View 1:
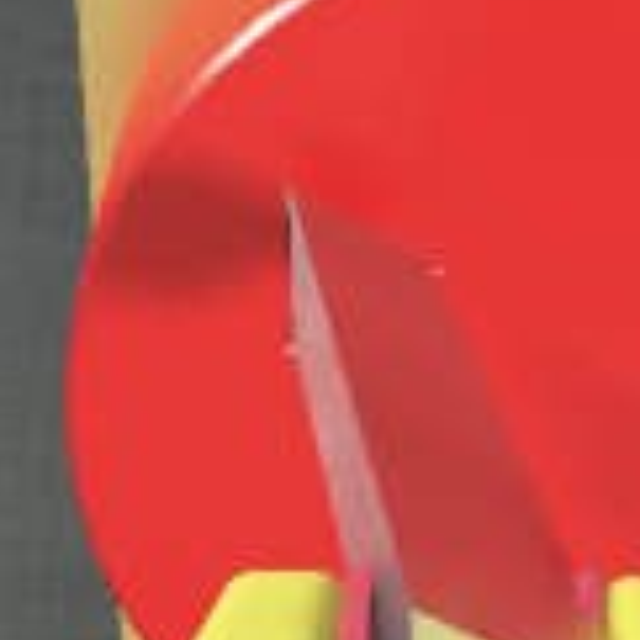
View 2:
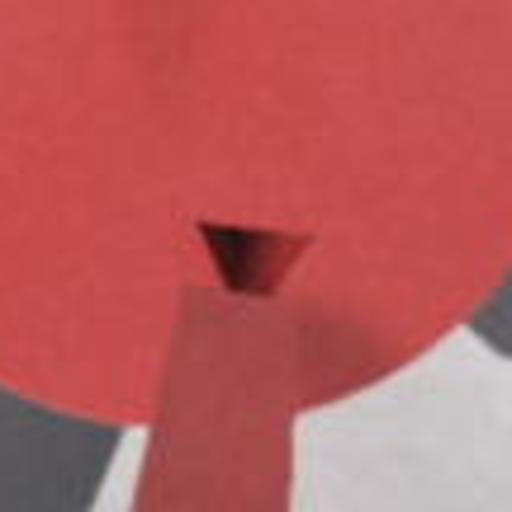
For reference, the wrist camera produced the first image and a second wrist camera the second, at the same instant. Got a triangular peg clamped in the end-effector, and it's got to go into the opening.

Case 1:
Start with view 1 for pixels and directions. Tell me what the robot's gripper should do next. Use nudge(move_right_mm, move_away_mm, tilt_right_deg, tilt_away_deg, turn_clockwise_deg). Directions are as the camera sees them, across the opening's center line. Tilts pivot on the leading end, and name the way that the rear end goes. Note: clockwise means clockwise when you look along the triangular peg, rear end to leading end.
nudge(0.1, 4.3, -5, 7, 0)
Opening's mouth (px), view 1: [338, 272]
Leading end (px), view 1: [336, 262]
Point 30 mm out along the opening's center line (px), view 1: [337, 435]
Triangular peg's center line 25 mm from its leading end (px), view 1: [368, 358]
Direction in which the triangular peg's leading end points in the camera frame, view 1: [-0.11, -0.37, 0.92]
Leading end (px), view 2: [237, 324]
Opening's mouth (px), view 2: [252, 263]
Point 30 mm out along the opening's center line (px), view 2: [284, 394]
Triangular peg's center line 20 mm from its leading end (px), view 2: [223, 428]
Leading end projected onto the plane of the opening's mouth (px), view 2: [231, 292]
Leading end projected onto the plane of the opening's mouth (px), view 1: [336, 223]
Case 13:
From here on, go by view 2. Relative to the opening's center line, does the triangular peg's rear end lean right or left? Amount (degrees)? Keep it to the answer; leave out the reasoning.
9° left
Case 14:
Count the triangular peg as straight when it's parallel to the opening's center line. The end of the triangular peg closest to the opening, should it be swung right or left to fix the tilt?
It should be swung left.
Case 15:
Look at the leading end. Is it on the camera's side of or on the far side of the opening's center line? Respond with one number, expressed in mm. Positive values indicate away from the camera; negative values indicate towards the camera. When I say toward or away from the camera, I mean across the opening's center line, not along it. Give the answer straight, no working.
2.9
